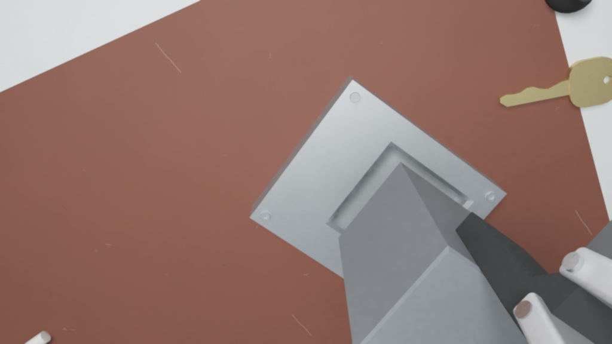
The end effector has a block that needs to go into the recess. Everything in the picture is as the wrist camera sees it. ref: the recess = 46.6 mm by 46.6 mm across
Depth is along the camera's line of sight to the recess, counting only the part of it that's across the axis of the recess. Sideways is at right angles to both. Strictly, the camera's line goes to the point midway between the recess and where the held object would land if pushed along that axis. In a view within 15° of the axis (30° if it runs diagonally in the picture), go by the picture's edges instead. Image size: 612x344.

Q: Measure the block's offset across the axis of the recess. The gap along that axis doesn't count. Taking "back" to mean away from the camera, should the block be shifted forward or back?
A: back

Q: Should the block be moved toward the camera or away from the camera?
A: away from the camera

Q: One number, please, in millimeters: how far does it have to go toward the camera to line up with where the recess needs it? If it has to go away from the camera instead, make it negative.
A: -1 mm

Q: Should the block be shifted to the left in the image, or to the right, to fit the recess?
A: It should be shifted to the left.

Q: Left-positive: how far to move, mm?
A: 1 mm
